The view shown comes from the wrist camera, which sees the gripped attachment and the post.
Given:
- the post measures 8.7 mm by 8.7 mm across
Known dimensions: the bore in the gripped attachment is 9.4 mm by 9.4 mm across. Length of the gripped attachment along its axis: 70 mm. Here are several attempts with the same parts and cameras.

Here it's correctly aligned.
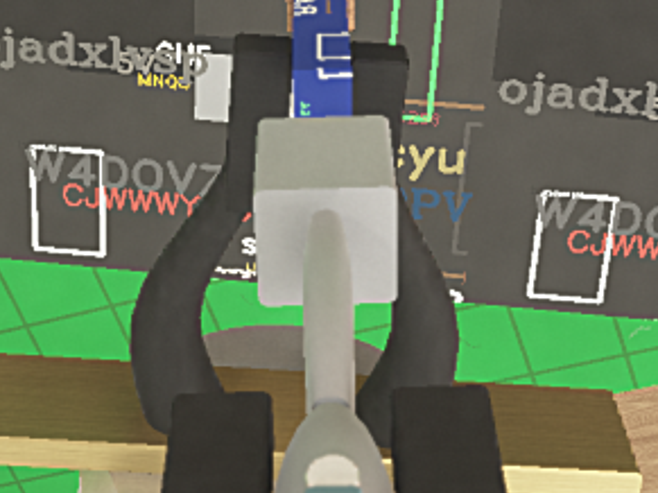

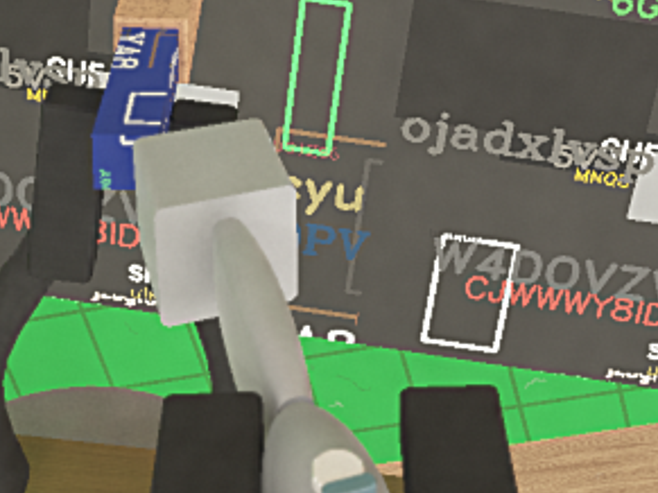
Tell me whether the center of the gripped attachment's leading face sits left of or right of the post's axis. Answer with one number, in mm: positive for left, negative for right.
-10.4
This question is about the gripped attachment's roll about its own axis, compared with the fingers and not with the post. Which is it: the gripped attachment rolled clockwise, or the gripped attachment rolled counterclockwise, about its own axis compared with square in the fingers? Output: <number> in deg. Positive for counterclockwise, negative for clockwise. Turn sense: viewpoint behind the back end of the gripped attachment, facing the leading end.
-1
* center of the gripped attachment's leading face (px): (200, 182)
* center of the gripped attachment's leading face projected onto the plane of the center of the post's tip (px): (202, 171)

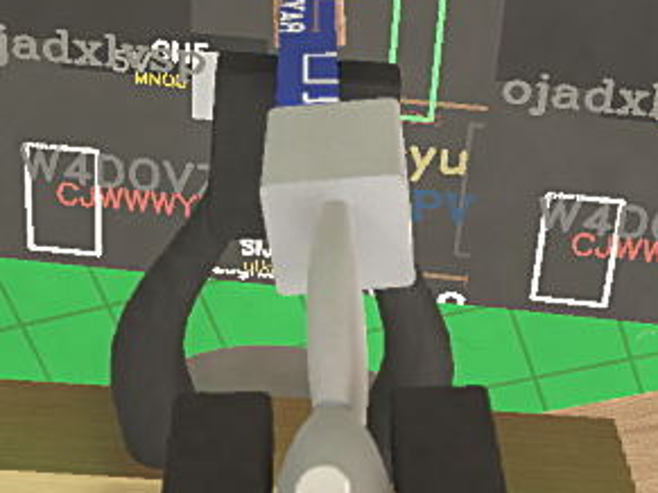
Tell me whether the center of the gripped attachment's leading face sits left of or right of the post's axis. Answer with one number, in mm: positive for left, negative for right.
-4.3
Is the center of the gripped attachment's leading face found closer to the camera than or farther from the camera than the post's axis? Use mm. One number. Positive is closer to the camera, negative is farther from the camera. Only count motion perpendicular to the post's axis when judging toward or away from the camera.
0.7
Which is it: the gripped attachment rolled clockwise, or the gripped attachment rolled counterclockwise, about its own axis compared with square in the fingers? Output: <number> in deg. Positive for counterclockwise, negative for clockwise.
5
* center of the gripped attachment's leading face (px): (339, 155)
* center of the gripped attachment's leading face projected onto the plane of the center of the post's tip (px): (338, 115)

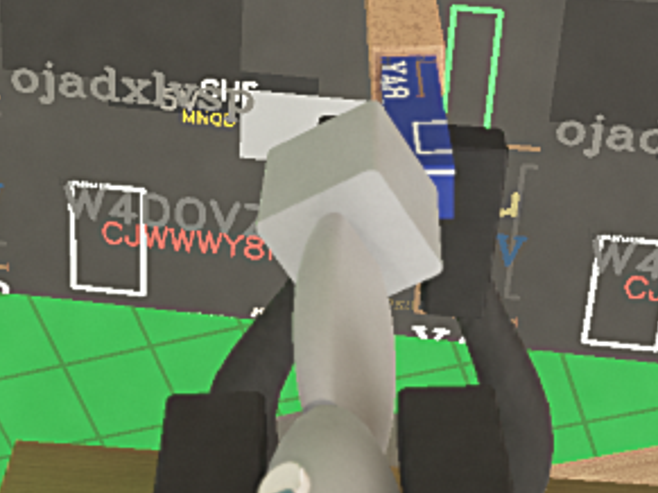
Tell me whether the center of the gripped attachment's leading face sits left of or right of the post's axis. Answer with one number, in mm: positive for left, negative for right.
9.2
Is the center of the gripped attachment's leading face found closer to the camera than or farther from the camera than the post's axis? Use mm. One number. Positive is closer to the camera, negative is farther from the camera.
5.3
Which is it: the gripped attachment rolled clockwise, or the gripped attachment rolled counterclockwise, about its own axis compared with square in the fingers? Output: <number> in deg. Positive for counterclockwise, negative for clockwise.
30
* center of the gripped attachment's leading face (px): (352, 171)
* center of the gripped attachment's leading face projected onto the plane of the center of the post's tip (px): (352, 165)
